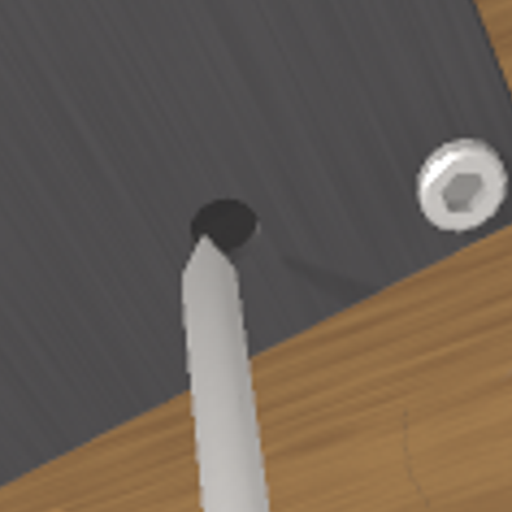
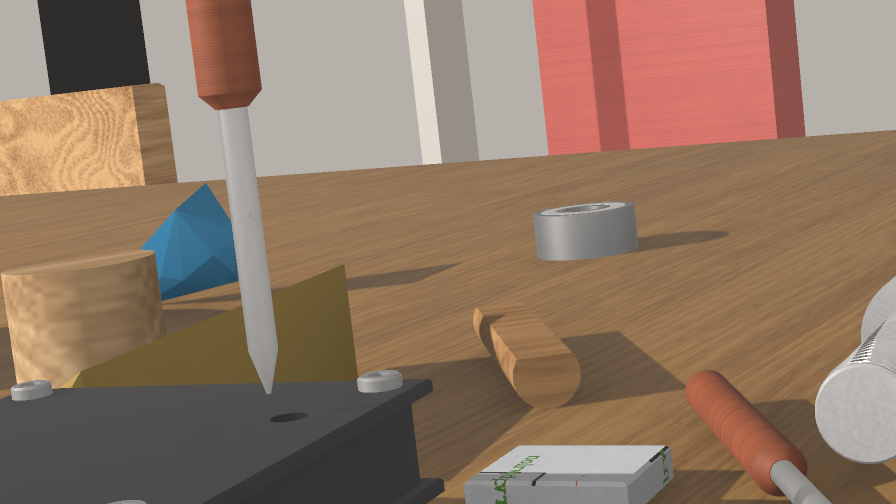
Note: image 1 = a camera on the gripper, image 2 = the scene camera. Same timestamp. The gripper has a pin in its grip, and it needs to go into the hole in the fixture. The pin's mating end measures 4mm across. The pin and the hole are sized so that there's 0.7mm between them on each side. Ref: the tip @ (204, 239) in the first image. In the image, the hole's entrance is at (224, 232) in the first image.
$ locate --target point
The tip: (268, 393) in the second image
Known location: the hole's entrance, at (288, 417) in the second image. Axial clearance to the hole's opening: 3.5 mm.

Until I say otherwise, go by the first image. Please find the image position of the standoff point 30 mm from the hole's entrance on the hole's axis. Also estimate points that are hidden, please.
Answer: (256, 466)

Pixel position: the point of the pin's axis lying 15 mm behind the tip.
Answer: (217, 350)

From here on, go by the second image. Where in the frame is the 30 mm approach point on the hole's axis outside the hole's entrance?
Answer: (260, 194)

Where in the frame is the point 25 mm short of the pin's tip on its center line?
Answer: (244, 207)

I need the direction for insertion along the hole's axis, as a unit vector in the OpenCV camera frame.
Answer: [0.11, 0.99, 0.12]

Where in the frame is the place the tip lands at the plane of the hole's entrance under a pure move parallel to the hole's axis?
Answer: (272, 419)

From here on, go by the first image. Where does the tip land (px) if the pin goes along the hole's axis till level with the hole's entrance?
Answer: (201, 216)

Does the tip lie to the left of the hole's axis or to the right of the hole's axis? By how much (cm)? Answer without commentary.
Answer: 0.2 cm left

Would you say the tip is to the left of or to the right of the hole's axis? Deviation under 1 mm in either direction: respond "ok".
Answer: Left

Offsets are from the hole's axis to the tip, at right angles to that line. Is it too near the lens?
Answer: Yes

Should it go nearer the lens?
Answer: No
